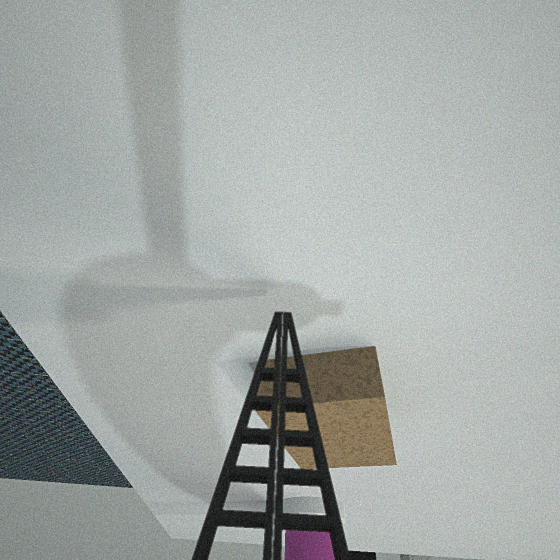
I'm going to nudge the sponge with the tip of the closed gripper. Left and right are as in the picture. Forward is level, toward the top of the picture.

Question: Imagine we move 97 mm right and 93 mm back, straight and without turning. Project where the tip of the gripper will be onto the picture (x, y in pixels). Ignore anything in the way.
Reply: (436, 412)

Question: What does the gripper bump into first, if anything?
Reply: The sponge
